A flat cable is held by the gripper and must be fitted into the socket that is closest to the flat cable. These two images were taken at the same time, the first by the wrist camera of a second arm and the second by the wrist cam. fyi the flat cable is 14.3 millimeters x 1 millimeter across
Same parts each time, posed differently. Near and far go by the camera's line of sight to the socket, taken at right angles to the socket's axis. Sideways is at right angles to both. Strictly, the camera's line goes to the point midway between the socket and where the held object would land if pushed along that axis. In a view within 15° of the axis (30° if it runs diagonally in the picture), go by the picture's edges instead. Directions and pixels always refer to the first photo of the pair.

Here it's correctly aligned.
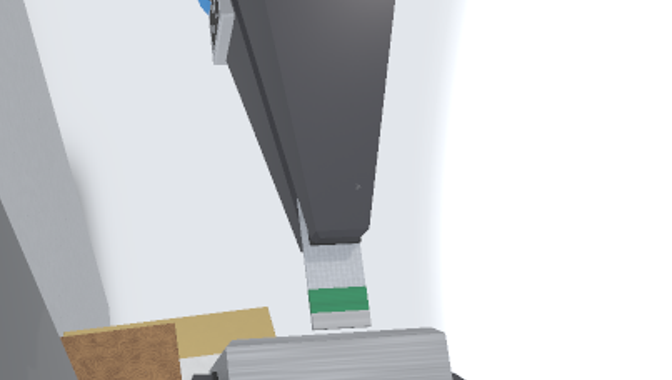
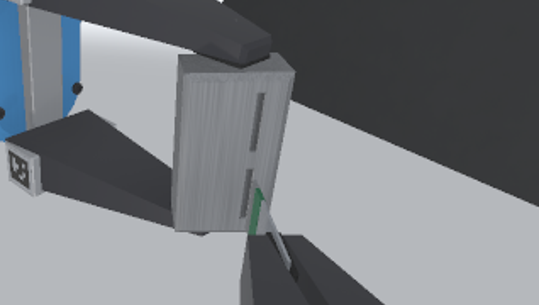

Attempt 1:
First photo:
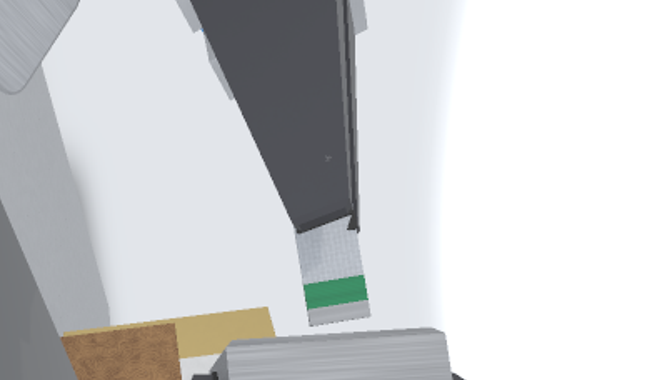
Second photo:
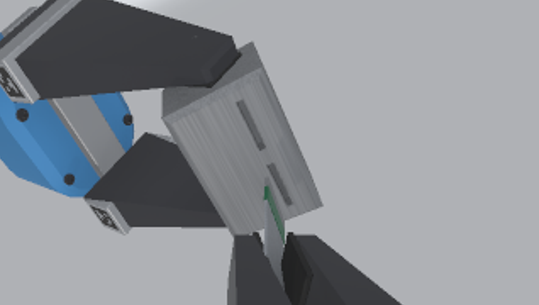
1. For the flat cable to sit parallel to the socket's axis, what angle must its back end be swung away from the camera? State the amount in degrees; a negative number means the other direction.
8.6

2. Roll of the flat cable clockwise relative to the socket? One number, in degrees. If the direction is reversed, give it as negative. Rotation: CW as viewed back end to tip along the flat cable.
4.9

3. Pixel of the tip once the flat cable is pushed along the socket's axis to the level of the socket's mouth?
(343, 347)

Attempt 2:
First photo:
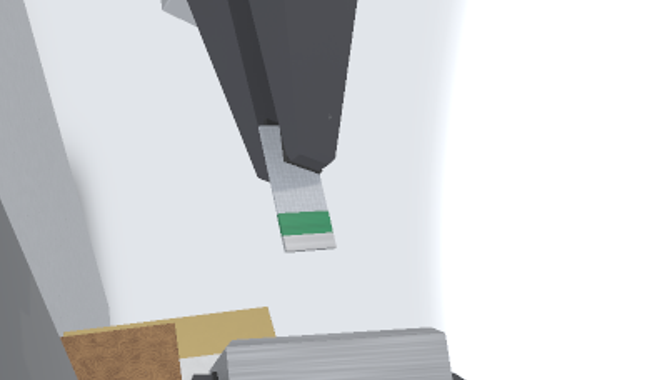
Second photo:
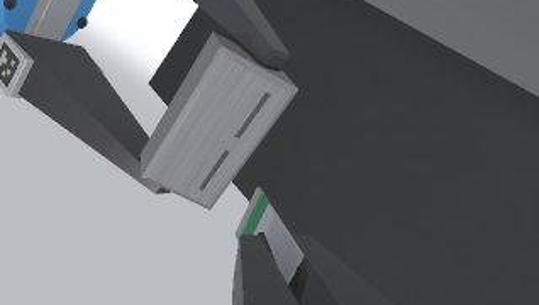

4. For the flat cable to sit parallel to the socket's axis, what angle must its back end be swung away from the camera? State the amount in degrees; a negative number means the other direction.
3.5

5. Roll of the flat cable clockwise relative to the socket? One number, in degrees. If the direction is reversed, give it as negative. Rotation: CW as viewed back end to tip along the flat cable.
-10.5

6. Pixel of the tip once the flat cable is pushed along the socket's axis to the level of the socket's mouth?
(323, 352)

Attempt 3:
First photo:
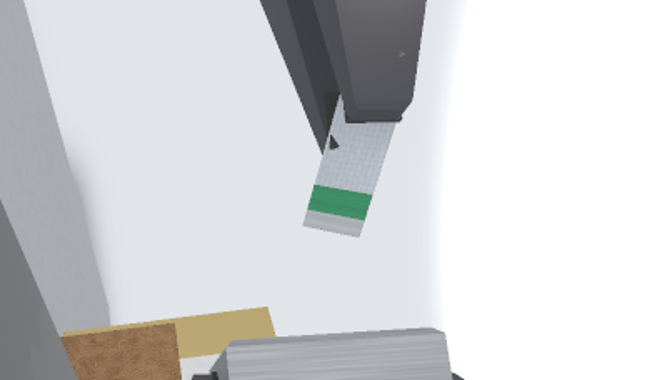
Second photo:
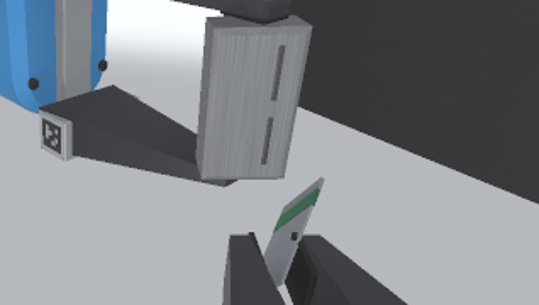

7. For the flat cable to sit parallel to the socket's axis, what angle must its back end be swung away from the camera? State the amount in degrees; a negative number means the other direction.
20.3

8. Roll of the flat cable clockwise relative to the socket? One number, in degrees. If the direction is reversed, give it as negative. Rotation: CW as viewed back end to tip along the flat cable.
28.3

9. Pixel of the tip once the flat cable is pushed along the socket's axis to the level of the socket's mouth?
(345, 350)

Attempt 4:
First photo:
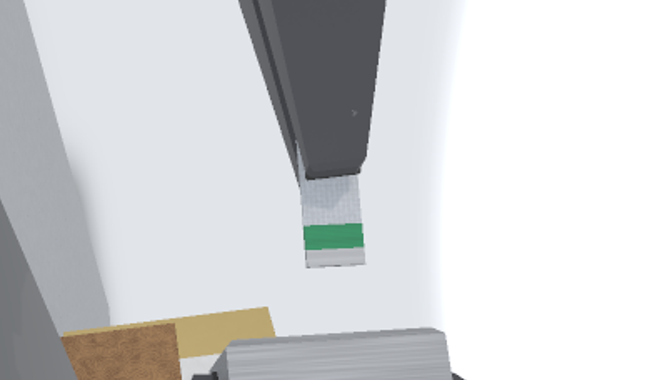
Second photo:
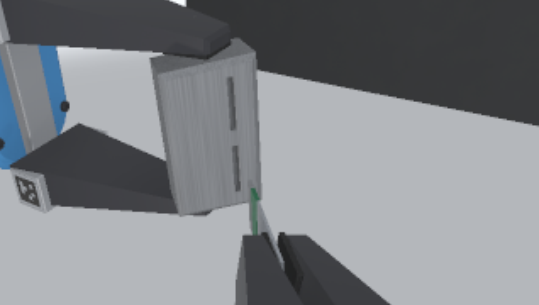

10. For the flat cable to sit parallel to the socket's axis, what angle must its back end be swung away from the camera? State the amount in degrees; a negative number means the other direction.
5.2

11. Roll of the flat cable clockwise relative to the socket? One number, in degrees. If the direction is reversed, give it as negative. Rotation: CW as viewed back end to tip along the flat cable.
0.5

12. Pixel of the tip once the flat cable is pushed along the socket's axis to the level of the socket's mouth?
(346, 347)

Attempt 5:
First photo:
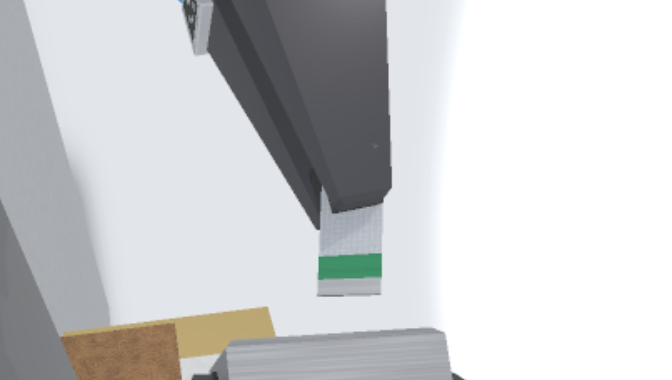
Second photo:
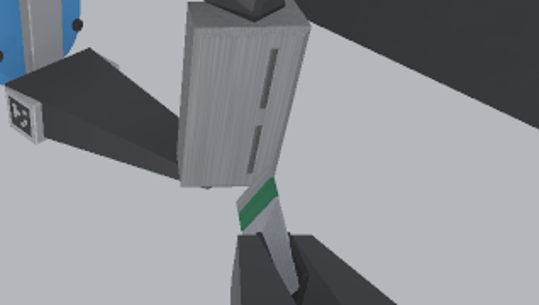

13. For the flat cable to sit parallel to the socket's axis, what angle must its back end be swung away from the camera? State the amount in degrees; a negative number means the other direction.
-4.2

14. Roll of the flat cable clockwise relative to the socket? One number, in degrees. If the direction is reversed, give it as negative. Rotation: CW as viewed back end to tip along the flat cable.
21.6

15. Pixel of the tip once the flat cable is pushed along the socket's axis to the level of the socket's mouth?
(355, 346)
